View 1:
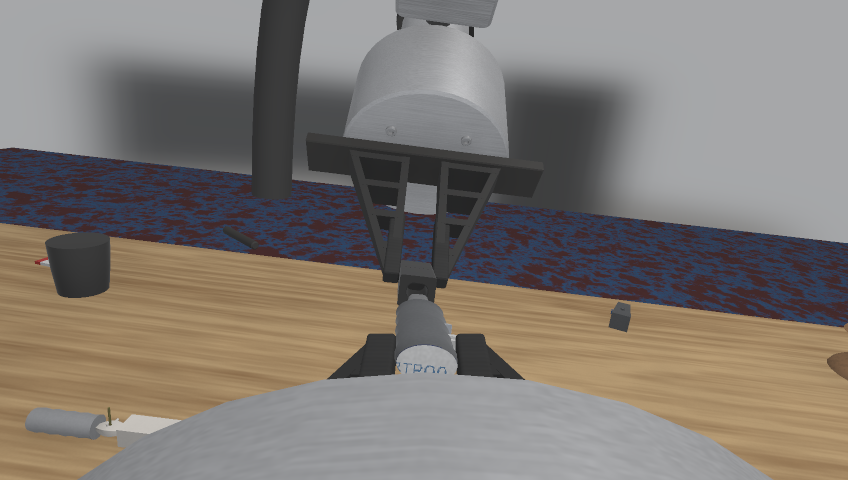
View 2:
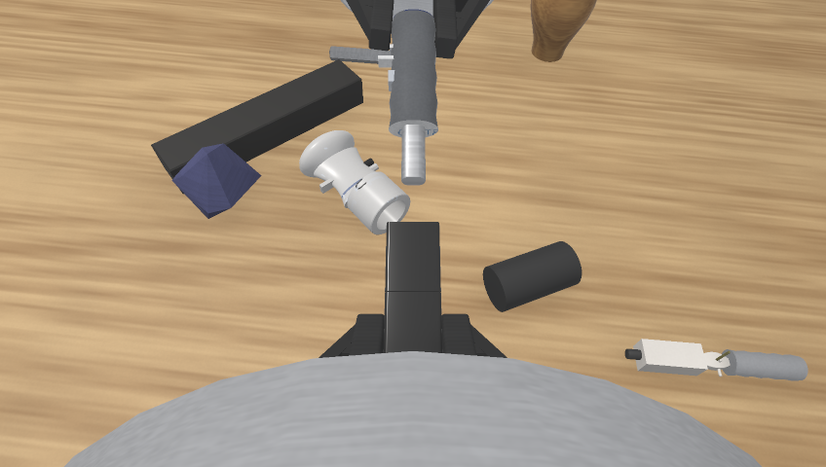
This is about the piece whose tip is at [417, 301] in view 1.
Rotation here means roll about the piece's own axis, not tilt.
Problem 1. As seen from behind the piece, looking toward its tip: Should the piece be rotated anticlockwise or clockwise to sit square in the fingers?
Anticlockwise

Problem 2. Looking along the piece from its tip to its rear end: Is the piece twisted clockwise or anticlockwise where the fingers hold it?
Anticlockwise
